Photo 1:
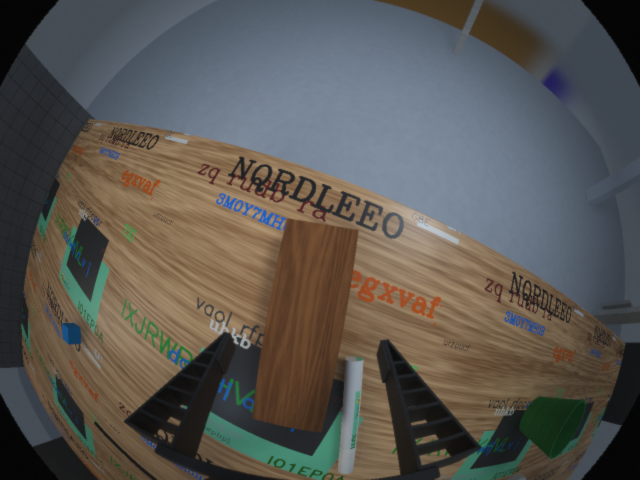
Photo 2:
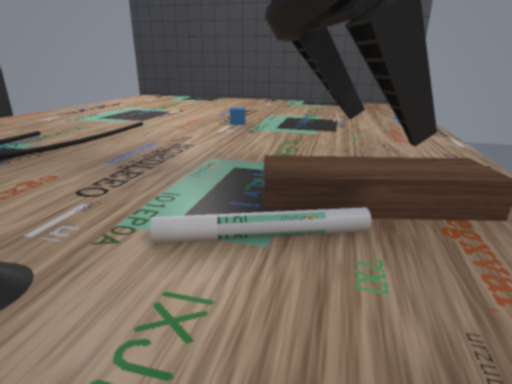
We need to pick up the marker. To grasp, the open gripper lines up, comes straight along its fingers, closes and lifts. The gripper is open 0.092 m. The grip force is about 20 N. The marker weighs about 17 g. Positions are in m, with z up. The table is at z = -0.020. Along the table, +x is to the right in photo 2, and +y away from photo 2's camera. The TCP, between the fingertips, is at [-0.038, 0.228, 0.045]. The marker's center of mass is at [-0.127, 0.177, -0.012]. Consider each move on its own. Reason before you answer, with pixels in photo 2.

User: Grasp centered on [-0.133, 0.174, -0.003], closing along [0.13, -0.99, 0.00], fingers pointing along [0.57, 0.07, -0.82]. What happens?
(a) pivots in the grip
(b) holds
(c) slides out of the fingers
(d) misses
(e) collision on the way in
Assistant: Open fingertips: [246, 188] and [264, 252]
Their height above the table: 0.017 m
Way in: clear.
The fingers overlap it by 0.004 m from their tips.
They meet a corner or a slope.
That's too steep for friction to hold.
Answer: c

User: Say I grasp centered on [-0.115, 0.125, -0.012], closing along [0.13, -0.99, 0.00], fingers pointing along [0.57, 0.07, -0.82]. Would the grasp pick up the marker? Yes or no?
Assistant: Open fingertips: [271, 228] and [313, 343]
Their height above the table: 0.008 m
Way in: a finger hits the marker at [247, 214].
Answer: No

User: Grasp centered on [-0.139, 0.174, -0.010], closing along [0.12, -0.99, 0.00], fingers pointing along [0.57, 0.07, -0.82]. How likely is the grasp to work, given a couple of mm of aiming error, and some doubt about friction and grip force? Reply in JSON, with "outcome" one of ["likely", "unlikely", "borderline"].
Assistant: Open fingertips: [238, 197] and [250, 265]
Their height above the table: 0.010 m
Way in: clear.
The fingers overlap it by 0.013 m from their tips.
Width at the pads: 0.015 m
Once gripped, the pads press on it head-on.
Weight: about 17 g
Center of mass: [263, 224]
The pads can hold that.
Answer: {"outcome": "likely"}

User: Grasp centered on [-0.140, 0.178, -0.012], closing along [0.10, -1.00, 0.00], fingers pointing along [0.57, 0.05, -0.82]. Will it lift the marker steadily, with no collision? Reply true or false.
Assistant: Open fingertips: [239, 196] and [247, 263]
Their height above the table: 0.008 m
Way in: clear.
The fingers overlap it by 0.014 m from their tips.
Width at the pads: 0.015 m
Once gripped, the pads press on it head-on.
Weight: about 17 g
Center of mass: [263, 224]
The pads can hold that.
Answer: true

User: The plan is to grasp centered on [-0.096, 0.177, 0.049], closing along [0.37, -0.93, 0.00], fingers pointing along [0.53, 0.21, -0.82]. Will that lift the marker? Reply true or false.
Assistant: Open fingertips: [283, 119] and [370, 150]
Their height above the table: 0.069 m
Way in: clear.
Between the pads: nothing. They close 0.059 m short of it.
Answer: false
